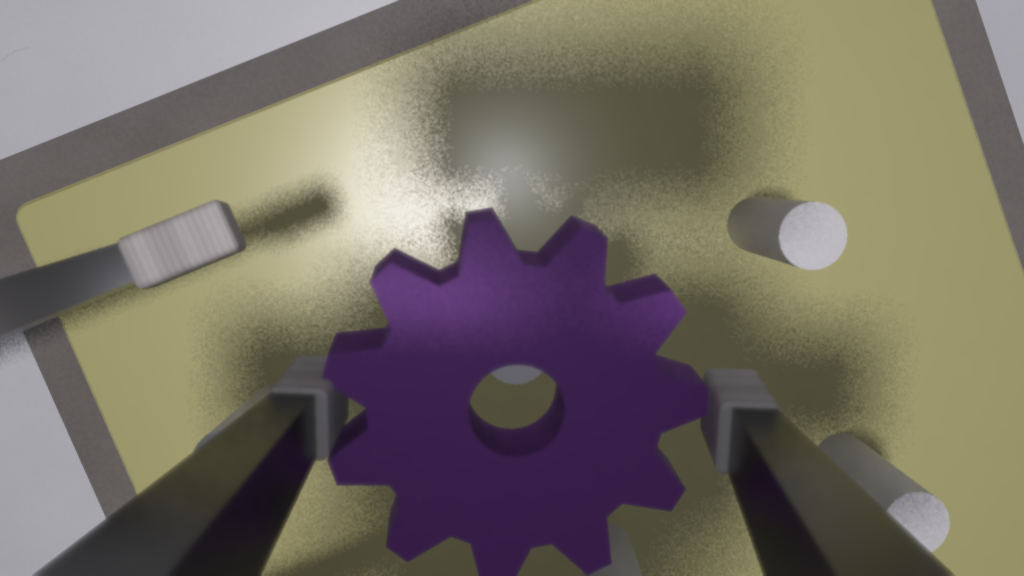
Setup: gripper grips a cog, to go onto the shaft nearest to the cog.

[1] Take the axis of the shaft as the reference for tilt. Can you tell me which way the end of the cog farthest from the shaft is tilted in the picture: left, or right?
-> Right

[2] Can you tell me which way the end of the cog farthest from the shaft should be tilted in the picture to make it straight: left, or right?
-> Left

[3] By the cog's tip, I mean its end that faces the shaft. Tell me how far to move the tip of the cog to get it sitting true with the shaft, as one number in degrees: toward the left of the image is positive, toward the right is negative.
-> -3°

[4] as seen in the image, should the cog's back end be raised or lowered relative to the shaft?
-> it should be raised.

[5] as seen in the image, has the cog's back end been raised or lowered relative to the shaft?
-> it's been lowered.

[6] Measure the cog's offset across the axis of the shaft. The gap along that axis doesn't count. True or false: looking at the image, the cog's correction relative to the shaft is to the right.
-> True

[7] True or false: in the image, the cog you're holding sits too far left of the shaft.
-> True

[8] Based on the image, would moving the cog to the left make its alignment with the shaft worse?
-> Yes
